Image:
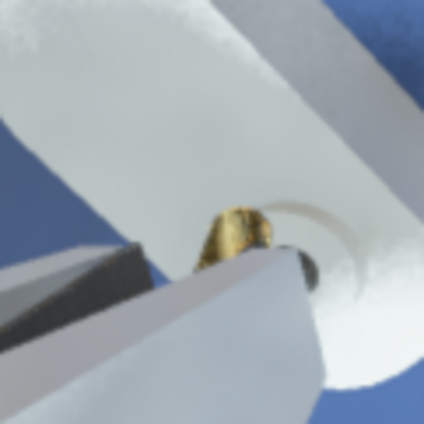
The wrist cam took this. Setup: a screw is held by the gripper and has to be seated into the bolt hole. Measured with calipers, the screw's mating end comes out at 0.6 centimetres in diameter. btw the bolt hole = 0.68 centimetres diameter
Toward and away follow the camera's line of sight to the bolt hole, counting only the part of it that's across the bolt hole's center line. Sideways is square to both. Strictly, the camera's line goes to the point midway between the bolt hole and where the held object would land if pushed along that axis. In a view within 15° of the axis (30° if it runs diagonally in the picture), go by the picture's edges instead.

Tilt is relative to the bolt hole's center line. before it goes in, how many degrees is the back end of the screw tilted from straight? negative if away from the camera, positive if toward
+13.9°

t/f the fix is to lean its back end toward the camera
false

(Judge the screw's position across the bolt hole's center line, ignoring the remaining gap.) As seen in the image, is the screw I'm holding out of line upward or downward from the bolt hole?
upward

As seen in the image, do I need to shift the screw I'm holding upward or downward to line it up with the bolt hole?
downward

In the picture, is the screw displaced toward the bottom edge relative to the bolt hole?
No
